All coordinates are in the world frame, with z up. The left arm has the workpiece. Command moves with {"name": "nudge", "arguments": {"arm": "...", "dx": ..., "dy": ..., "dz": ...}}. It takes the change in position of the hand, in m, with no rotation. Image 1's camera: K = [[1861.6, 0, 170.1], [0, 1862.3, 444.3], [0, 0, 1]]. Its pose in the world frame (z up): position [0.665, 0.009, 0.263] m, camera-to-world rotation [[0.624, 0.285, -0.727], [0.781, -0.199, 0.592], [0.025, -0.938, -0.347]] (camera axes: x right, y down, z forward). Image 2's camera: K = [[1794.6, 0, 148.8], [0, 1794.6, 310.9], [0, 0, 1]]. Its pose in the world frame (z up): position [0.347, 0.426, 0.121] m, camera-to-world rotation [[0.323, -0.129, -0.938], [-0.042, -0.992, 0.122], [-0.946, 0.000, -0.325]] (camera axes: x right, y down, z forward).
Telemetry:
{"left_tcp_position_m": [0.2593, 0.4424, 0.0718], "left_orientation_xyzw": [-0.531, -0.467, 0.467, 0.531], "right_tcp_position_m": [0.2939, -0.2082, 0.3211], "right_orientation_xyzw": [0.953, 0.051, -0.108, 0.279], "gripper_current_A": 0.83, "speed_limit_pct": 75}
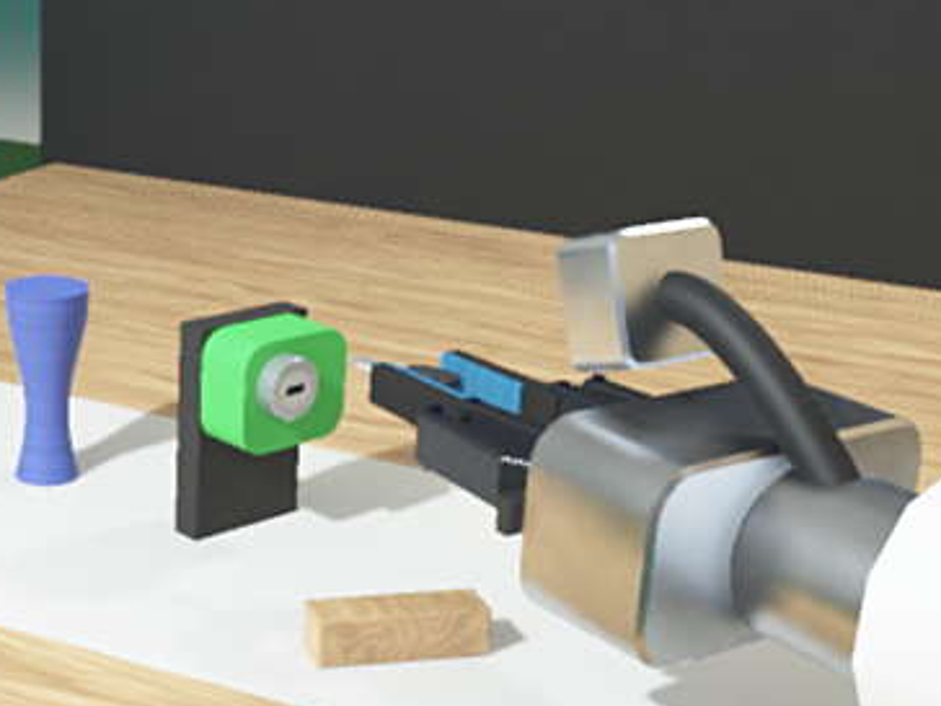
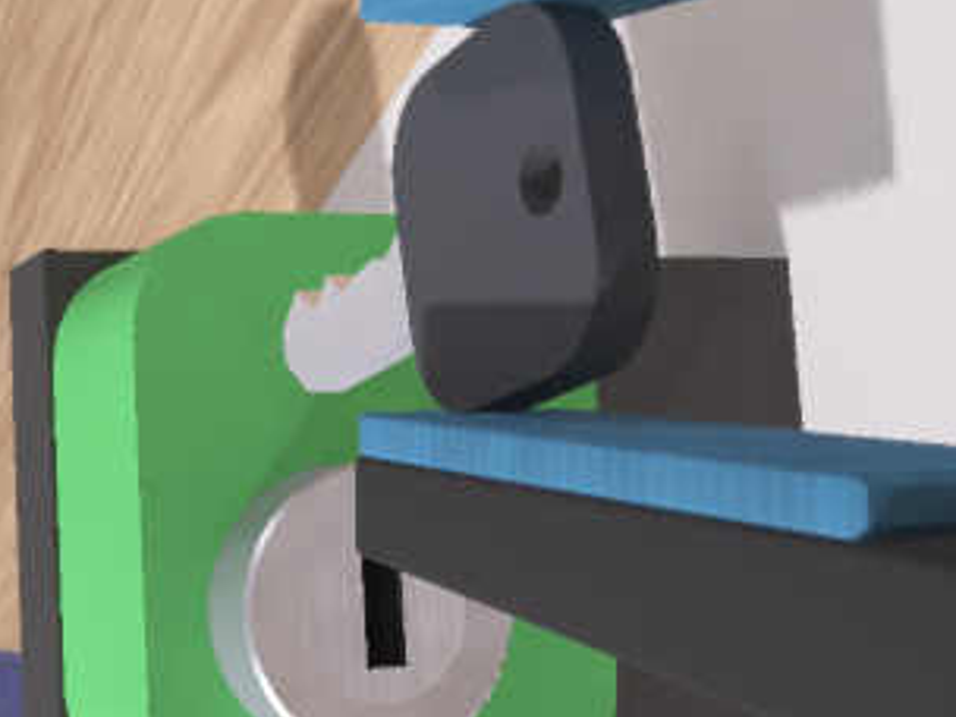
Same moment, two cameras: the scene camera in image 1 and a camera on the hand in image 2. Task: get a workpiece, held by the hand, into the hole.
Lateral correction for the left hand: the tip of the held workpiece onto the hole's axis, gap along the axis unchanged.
{"name": "nudge", "arguments": {"arm": "left", "dx": 0.0000, "dy": -0.0183, "dz": -0.0098}}

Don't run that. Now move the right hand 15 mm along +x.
{"name": "nudge", "arguments": {"arm": "right", "dx": 0.0150, "dy": 0.0000, "dz": 0.0000}}
